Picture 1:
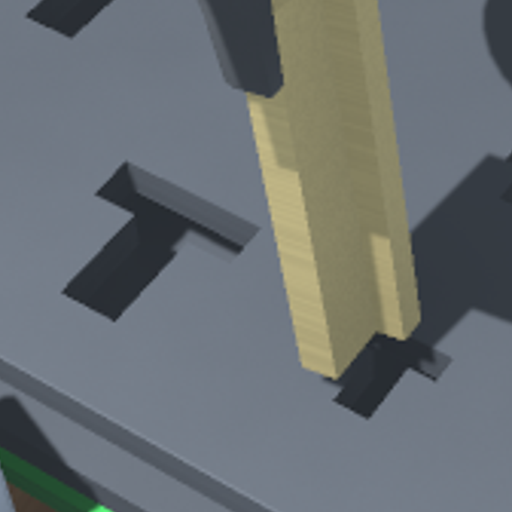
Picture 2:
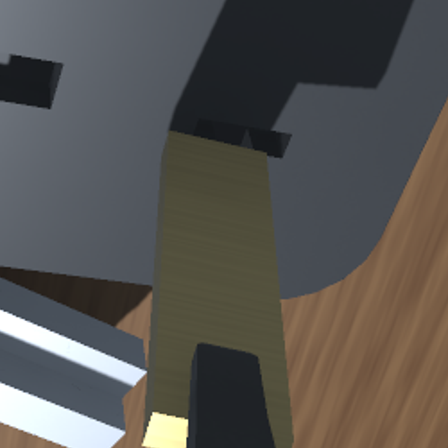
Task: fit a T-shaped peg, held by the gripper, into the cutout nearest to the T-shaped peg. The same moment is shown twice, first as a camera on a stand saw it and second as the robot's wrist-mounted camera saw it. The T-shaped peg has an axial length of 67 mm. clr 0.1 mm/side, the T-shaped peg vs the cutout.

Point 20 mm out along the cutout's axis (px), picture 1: (378, 295)
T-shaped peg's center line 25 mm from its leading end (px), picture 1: (327, 218)
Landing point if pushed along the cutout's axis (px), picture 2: (200, 162)
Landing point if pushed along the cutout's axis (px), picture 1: (349, 359)
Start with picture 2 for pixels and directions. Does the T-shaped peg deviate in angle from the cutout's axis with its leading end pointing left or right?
Right
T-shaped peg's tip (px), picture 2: (204, 183)
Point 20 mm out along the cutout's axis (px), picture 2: (250, 240)
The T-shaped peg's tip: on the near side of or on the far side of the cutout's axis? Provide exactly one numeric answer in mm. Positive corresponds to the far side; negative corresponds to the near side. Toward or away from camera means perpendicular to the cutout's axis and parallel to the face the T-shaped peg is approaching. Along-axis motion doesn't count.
-2
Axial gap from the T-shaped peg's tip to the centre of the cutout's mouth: 6 mm
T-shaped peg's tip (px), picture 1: (348, 338)
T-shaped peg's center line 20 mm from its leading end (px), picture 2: (204, 251)
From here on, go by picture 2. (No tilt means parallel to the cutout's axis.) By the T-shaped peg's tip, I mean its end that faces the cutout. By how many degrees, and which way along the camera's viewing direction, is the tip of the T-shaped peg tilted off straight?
8.5° away from the camera
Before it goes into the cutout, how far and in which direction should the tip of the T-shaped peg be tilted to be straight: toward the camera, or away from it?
8.5° toward the camera
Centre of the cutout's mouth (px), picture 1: (380, 372)
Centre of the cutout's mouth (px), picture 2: (231, 165)
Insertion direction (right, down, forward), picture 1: [0.00, 0.63, 0.78]
